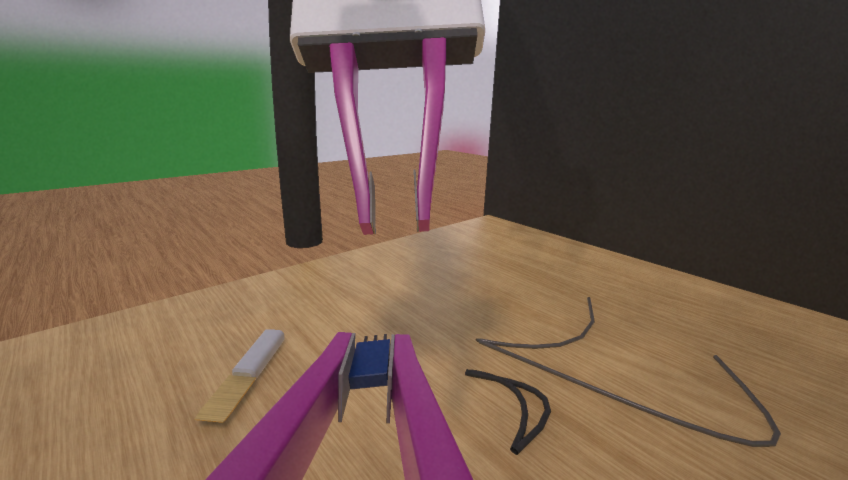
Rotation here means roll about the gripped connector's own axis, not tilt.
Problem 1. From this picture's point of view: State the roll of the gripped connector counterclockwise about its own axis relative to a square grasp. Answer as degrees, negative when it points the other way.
9
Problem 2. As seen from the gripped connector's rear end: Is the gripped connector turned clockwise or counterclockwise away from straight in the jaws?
Counterclockwise
